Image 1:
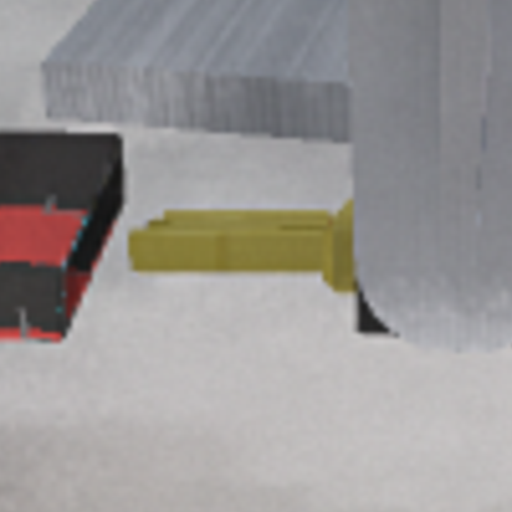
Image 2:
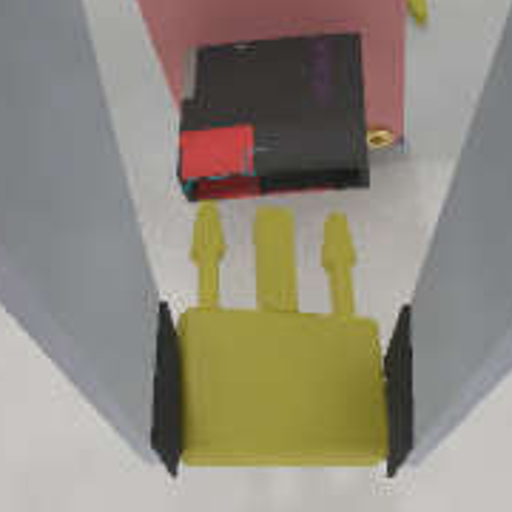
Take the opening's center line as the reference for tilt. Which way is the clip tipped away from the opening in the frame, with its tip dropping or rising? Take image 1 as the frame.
dropping
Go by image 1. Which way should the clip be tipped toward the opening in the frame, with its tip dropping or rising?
rising
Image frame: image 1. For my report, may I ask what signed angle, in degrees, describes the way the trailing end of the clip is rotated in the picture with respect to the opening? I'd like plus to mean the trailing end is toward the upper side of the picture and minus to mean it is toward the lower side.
+1.9°
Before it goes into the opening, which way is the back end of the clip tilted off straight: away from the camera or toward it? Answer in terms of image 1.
The back end is tilted 1.8° away from the camera.
